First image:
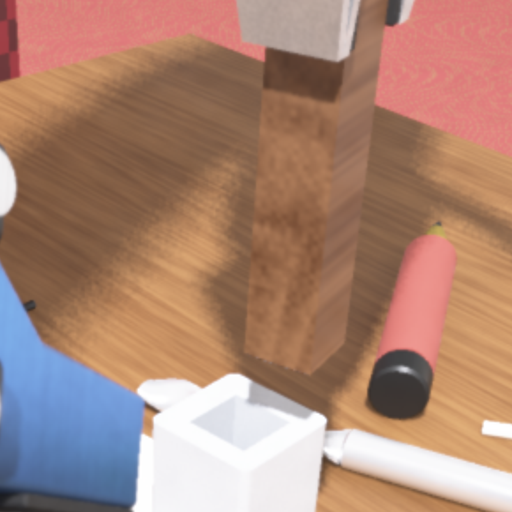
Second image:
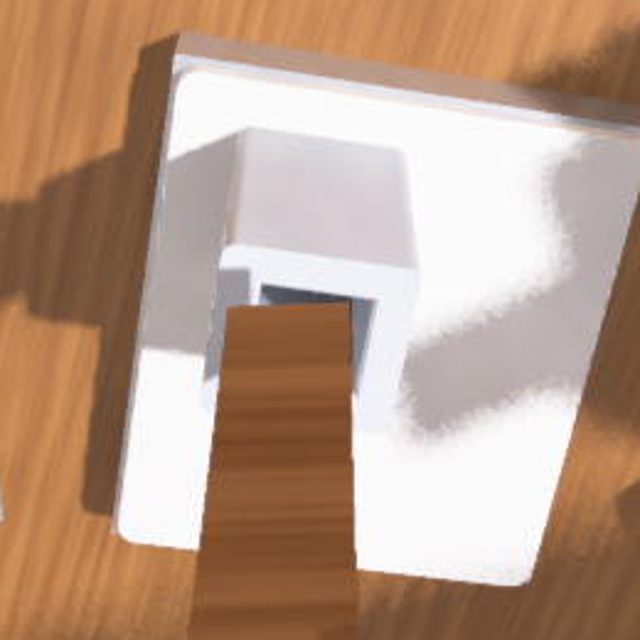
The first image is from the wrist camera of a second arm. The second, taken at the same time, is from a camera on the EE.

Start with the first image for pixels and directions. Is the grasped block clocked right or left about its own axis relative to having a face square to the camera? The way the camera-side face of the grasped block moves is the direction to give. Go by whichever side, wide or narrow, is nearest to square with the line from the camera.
left
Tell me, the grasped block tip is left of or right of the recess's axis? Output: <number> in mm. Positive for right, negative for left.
10.0
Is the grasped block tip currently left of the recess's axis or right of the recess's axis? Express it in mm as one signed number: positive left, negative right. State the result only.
-10.0
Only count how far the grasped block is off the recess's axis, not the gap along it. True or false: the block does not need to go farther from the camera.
False
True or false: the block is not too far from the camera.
True
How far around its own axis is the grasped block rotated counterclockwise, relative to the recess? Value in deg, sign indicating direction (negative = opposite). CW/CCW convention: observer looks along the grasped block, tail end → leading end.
11
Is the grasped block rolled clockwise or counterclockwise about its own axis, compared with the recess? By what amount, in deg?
11° counterclockwise
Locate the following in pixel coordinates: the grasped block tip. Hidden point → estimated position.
(294, 350)
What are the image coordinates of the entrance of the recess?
(239, 419)
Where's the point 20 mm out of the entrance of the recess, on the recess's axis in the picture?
(245, 336)
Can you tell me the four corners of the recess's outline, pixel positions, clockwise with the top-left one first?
(187, 419), (236, 391), (291, 419), (243, 449)
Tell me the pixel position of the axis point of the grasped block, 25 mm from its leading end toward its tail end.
(305, 234)
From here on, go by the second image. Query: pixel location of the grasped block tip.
(291, 353)
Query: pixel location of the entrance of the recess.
(308, 342)
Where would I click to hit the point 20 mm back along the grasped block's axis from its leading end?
(286, 449)
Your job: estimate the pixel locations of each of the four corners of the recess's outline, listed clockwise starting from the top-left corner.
(260, 286), (374, 302), (354, 396), (244, 382)
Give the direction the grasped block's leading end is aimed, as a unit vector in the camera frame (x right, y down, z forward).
[-0.05, -0.42, 0.91]
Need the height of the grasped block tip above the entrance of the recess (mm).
19.4
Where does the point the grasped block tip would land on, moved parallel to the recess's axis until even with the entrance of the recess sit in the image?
(294, 277)
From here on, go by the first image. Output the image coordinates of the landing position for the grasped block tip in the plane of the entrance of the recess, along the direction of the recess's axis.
(286, 431)
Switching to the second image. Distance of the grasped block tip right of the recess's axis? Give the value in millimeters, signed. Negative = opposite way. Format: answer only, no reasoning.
-2.2
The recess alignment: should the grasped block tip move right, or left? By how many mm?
2.2 mm right
